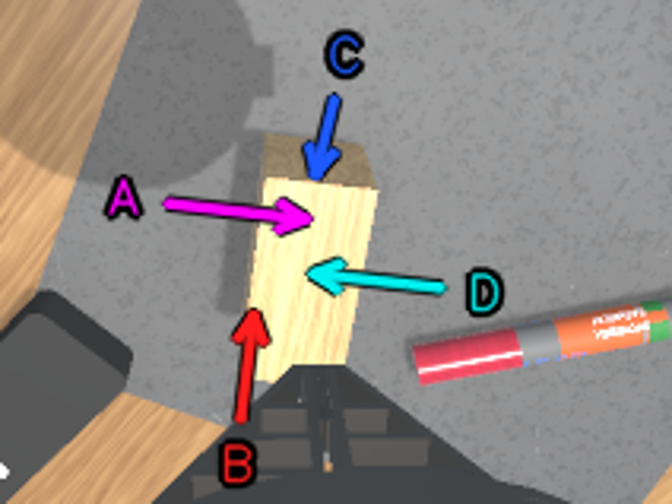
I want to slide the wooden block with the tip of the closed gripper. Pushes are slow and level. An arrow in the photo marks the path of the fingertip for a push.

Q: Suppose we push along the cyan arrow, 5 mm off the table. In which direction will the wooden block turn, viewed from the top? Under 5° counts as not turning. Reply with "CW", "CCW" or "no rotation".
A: CW
